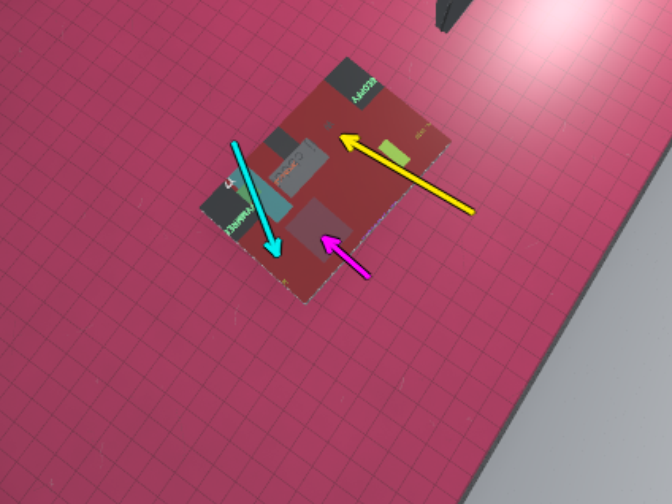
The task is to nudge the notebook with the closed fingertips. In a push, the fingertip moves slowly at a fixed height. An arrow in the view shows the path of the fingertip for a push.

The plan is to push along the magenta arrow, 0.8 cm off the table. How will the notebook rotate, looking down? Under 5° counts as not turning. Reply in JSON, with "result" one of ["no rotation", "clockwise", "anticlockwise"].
{"result": "clockwise"}
